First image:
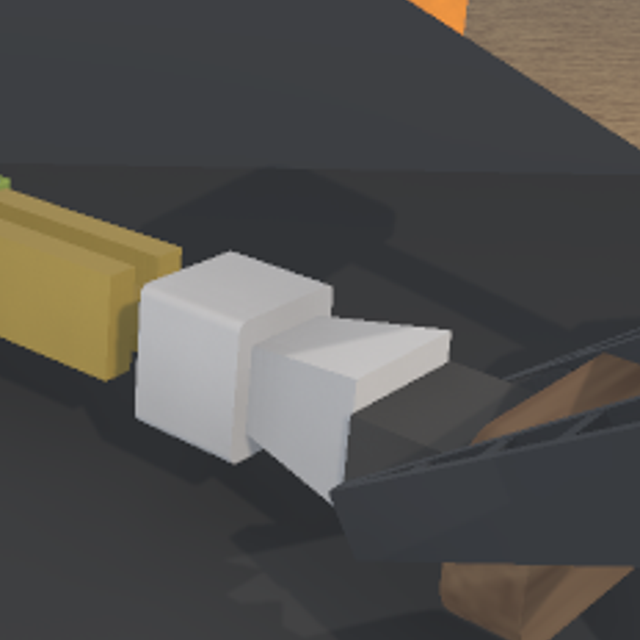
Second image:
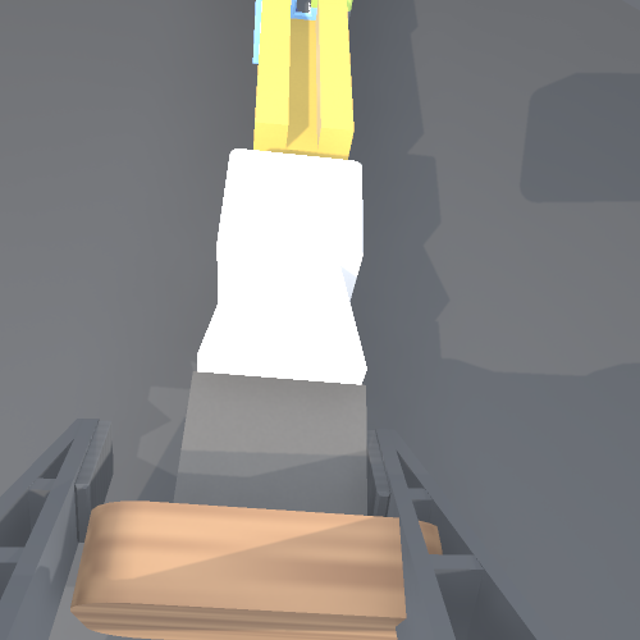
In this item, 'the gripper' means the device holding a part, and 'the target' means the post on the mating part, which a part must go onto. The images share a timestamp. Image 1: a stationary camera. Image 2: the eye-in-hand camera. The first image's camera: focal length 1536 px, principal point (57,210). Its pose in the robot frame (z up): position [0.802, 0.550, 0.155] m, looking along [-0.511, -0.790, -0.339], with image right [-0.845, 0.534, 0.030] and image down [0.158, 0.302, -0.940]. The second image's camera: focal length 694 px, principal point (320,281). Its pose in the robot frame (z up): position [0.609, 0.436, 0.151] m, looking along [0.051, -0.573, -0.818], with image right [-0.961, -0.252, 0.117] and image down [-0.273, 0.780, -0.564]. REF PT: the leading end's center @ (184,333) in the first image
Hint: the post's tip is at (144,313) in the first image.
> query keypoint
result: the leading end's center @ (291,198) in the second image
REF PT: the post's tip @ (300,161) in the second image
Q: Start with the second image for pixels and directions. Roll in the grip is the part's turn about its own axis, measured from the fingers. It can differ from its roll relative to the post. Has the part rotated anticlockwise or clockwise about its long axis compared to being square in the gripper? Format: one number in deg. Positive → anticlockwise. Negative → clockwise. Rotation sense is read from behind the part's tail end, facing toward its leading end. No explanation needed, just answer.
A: 0

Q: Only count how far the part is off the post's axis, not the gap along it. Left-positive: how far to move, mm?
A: -2 mm

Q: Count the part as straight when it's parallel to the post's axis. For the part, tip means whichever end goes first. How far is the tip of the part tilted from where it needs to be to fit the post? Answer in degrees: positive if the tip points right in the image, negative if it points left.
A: +2°

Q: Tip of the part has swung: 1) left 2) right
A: 2

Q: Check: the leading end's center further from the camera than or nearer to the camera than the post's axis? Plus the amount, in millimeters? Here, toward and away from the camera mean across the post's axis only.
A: 0 mm

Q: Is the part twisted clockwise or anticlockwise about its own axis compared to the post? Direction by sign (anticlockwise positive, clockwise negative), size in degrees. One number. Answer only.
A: 0

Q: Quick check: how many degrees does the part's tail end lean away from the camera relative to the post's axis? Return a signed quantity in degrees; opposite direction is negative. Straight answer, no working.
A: 0

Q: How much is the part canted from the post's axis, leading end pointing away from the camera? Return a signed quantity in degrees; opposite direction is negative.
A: 0
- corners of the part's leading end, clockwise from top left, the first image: (139,284), (235,248), (226,378), (133,421)
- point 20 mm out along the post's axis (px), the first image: (223,343)
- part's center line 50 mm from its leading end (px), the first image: (400,421)
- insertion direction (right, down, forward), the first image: [-0.74, -0.25, 0.63]
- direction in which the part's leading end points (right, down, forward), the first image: [-0.71, -0.26, 0.66]
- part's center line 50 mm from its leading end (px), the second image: (277,395)
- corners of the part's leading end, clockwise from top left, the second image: (230,146), (363,160), (344,242), (228,231)
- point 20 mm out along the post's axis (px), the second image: (299,225)
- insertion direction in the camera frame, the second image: [-0.01, -0.82, 0.57]
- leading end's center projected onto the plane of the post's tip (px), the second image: (292,160)
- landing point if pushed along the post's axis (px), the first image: (138,316)
